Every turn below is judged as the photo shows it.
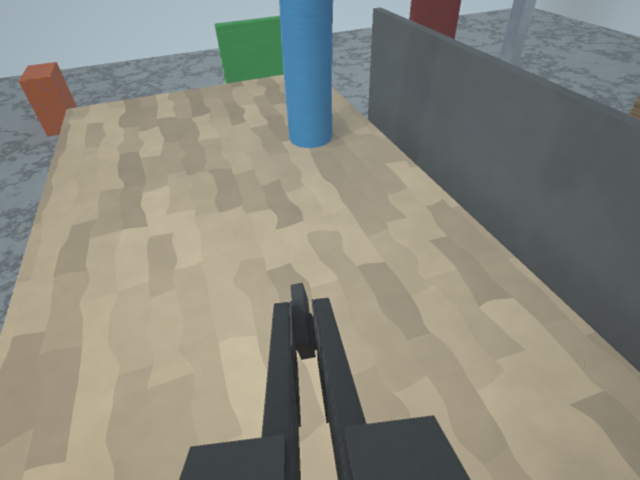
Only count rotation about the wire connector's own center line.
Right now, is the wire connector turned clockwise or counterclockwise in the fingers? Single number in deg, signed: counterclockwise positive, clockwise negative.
8
